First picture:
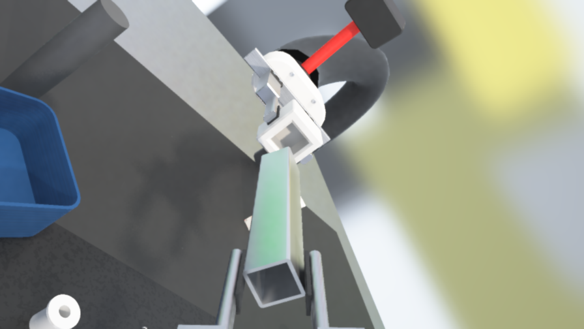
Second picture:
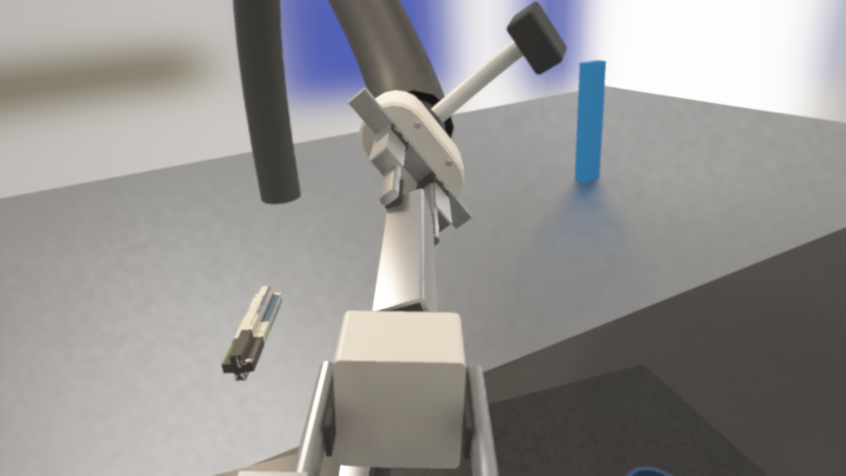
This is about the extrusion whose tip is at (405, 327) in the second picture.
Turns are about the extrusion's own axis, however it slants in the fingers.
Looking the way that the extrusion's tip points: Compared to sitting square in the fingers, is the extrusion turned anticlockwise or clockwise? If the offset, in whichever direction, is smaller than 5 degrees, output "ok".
Anticlockwise
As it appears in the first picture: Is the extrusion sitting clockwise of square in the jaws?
No
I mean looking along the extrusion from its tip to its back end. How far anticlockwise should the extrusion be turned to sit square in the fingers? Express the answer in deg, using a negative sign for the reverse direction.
22
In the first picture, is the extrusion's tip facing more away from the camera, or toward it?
Away
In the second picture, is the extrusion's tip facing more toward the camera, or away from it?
Toward
